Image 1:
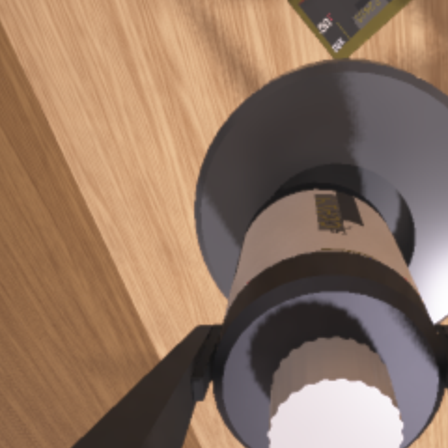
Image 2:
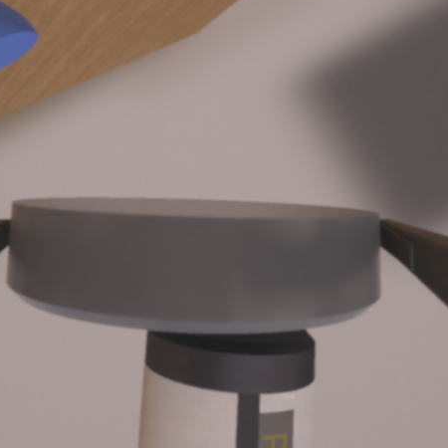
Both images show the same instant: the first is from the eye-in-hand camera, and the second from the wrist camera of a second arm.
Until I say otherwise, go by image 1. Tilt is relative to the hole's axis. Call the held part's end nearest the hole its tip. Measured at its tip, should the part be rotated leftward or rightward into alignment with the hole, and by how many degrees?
Rightward, 3°
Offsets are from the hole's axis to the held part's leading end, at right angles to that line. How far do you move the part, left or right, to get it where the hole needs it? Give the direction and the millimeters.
5.3 mm right
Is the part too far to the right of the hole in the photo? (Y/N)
N
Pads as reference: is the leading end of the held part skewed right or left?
Left
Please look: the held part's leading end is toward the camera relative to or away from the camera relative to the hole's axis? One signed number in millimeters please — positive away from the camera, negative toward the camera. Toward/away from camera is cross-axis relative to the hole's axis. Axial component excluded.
+0.4
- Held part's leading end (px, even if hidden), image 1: (317, 253)
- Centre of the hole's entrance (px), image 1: (336, 241)
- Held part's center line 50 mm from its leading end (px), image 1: (327, 349)
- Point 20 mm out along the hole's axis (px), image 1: (337, 268)
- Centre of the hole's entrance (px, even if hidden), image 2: (214, 289)
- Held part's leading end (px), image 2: (230, 323)
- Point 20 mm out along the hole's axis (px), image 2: (213, 378)
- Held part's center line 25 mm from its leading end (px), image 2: (224, 436)
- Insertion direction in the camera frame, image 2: [0.03, -0.99, 0.16]
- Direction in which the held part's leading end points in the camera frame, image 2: [0.07, -0.98, 0.19]
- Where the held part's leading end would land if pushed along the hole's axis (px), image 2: (231, 287)
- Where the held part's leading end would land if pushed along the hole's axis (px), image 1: (318, 242)
